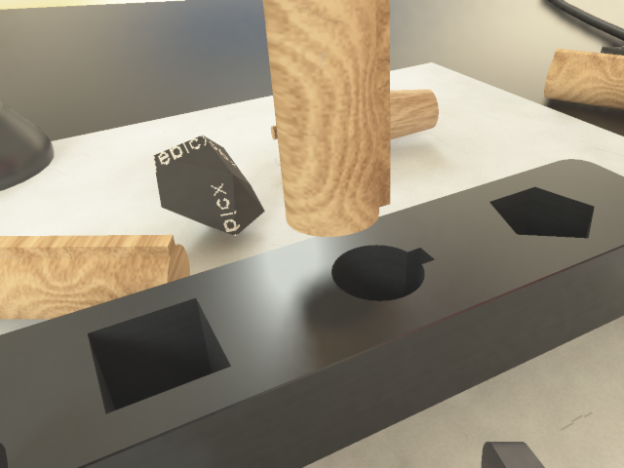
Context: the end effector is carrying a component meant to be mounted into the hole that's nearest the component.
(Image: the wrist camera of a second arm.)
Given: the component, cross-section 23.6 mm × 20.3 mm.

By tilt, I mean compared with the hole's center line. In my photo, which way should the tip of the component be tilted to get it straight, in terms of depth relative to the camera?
Away from the camera
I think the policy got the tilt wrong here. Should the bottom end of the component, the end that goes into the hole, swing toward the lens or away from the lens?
away
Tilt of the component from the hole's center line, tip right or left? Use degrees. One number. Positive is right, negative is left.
2
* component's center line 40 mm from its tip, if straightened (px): (327, 22)
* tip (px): (332, 214)
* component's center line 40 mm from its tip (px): (320, 19)
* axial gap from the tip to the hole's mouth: 12 mm
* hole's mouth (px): (377, 271)
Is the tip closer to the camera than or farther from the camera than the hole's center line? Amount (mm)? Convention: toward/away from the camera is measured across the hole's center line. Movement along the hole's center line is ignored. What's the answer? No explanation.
farther, 4 mm
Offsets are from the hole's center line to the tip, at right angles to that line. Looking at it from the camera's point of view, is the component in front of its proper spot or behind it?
behind
